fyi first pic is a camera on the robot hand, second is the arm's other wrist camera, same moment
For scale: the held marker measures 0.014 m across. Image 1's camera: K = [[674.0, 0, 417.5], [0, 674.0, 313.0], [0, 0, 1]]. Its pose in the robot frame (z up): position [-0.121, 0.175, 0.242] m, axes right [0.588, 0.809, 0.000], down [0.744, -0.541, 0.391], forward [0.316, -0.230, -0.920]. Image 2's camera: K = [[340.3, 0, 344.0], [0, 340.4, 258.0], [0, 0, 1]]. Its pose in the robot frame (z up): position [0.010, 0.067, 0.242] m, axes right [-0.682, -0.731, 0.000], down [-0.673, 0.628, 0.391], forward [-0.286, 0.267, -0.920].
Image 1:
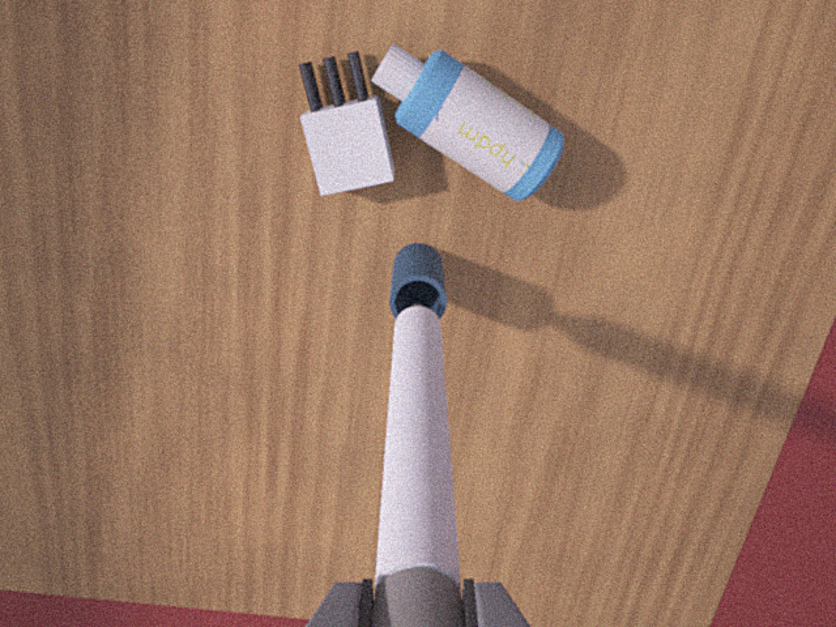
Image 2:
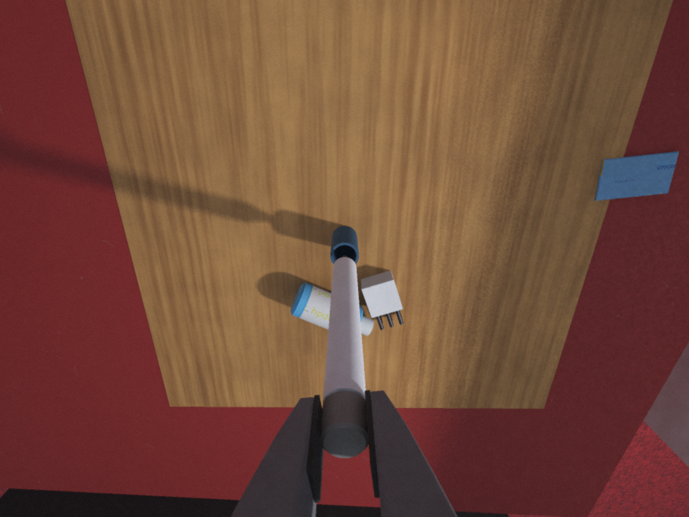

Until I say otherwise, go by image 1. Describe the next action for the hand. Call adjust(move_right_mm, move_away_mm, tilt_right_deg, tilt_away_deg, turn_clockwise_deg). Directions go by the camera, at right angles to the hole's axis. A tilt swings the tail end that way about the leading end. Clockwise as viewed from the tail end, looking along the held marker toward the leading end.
adjust(0.1, -0.4, 0, 0, 0)

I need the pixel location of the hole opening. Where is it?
(418, 302)

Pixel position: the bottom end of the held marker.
(417, 303)

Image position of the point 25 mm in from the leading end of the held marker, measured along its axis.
(417, 335)

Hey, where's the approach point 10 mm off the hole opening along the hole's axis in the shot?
(418, 314)

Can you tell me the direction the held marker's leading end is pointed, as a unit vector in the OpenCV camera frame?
[0.00, -0.39, 0.92]

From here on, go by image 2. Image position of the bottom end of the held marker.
(344, 255)

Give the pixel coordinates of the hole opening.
(344, 256)

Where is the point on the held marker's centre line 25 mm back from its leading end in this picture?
(344, 271)

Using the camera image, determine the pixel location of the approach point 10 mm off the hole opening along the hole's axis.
(344, 262)

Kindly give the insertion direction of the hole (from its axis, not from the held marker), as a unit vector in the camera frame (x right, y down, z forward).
[0.00, -0.39, 0.92]

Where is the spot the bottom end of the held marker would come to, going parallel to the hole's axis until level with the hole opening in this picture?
(344, 255)

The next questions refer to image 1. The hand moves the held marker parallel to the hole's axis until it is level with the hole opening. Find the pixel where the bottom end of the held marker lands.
(417, 303)

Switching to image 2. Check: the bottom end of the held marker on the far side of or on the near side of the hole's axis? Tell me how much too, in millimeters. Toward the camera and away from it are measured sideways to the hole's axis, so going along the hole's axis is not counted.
0.4 mm to the near side
